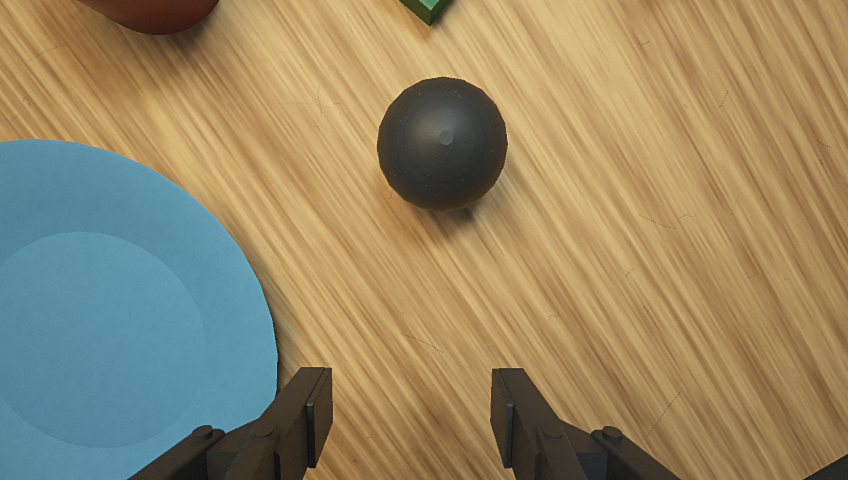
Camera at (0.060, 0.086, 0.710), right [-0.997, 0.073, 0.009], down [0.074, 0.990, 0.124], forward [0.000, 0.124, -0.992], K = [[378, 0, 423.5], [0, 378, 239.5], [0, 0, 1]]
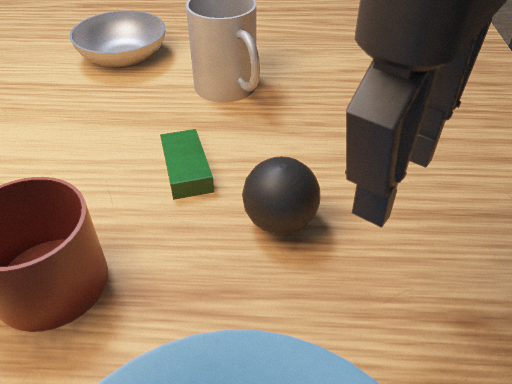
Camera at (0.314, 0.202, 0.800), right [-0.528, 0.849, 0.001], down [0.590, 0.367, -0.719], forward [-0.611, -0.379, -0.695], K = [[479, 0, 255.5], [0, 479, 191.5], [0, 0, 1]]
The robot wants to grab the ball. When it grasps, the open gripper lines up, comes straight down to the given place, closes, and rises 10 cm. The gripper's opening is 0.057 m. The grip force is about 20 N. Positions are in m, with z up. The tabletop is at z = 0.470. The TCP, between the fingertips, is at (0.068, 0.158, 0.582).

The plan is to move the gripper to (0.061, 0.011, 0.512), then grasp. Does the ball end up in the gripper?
No.
